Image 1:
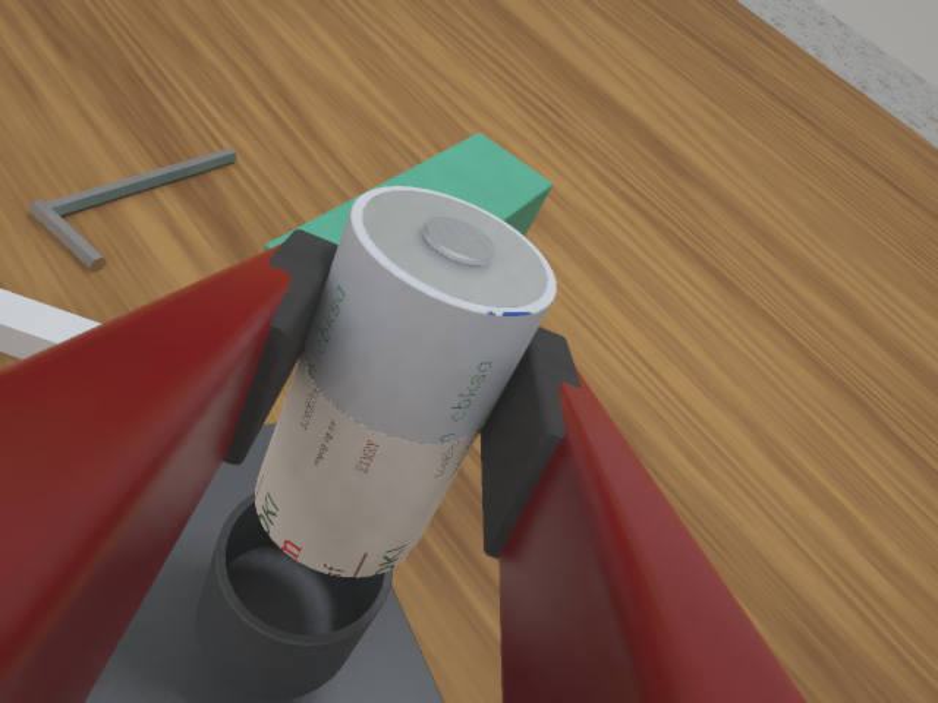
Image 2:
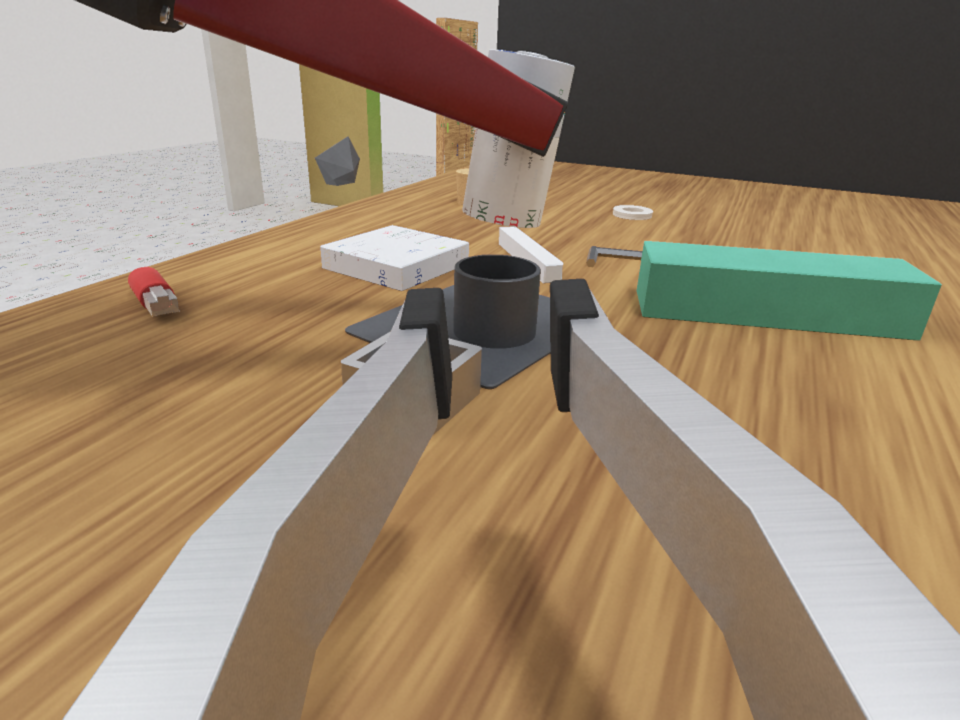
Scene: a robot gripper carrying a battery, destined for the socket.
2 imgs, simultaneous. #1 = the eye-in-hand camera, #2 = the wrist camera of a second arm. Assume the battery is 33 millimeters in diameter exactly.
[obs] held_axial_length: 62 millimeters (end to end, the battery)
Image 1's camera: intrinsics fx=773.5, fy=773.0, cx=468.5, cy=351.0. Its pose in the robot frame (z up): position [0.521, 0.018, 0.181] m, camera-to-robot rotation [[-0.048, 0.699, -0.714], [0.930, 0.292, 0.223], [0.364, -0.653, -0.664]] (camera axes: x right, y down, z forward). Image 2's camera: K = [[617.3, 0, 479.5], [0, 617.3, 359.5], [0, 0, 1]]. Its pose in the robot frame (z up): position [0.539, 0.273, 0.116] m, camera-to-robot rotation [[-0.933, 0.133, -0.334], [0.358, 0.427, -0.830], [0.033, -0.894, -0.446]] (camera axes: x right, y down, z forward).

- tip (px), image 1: [340, 505]
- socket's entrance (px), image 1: [308, 556]
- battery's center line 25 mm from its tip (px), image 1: [381, 413]
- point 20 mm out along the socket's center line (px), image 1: [331, 507]
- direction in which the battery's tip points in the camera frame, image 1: [-0.38, 0.75, 0.55]
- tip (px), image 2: [501, 217]
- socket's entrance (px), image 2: [497, 266]
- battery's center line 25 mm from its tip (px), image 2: [513, 156]
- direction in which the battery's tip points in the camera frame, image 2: [-0.18, 0.90, 0.40]
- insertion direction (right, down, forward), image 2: [-0.03, 0.89, 0.45]
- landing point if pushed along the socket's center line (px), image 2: [498, 267]
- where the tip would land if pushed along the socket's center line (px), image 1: [314, 558]

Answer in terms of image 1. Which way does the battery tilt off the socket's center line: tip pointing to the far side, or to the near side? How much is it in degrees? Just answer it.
9° to the near side

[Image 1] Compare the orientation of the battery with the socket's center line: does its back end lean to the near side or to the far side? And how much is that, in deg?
9° to the far side

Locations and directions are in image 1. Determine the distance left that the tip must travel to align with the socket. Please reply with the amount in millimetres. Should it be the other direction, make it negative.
1.4

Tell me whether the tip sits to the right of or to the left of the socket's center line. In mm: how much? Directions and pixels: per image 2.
0.5 mm right
